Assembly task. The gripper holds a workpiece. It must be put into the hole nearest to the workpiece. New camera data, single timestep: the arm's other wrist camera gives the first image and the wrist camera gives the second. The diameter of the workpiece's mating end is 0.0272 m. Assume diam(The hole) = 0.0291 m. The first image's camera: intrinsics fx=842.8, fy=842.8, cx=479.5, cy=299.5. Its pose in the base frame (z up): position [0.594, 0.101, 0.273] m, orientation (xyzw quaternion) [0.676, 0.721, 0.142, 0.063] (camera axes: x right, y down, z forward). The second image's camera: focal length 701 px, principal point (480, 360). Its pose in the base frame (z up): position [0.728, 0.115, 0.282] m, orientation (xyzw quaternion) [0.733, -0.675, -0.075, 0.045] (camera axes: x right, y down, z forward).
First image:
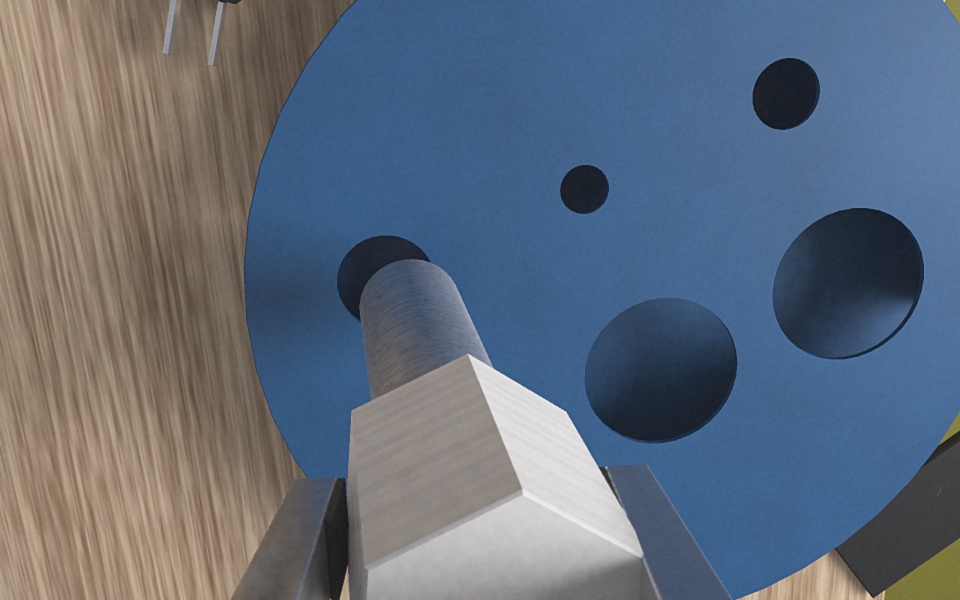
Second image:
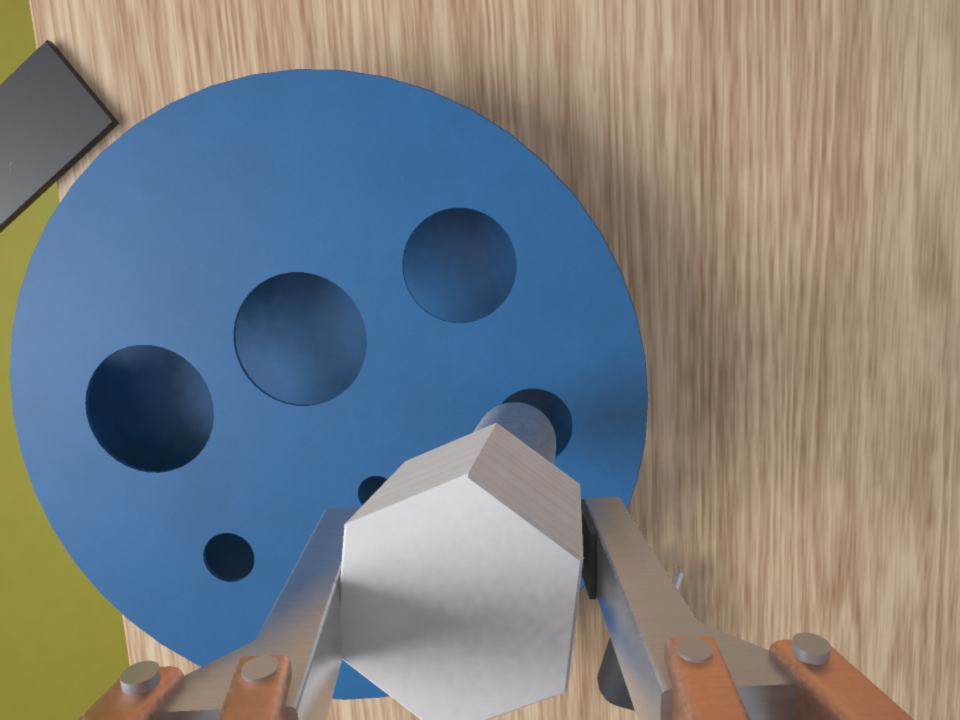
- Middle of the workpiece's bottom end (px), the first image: (410, 307)
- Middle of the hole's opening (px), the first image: (386, 283)
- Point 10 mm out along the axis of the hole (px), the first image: (386, 292)
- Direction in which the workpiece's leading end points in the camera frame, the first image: [-0.18, -0.35, 0.92]
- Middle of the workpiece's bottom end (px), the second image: (515, 442)
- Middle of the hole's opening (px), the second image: (533, 427)
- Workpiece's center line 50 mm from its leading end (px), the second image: (500, 483)
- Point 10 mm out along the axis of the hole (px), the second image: (533, 434)
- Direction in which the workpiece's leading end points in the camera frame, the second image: [0.13, -0.10, 0.99]
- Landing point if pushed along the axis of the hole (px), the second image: (515, 425)
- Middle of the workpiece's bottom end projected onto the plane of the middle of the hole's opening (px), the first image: (408, 284)
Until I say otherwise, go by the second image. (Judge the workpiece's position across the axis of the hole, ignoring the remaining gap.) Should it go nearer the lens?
No
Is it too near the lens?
Yes
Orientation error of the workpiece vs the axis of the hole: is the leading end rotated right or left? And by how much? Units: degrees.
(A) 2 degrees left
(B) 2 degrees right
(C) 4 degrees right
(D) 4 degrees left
C
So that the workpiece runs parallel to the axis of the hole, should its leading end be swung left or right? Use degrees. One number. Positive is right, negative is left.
-4
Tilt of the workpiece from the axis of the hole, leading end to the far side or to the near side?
Far side
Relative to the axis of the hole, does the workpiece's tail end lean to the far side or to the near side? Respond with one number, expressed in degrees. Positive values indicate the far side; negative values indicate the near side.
-4
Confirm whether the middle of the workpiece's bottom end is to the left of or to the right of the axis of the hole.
Left
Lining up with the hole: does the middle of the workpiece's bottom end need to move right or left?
Right
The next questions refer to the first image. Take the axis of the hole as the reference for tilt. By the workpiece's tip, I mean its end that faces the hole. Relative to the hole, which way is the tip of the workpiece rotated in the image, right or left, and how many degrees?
Left, 5 degrees
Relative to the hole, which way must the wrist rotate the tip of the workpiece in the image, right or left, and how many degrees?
Right, 5 degrees
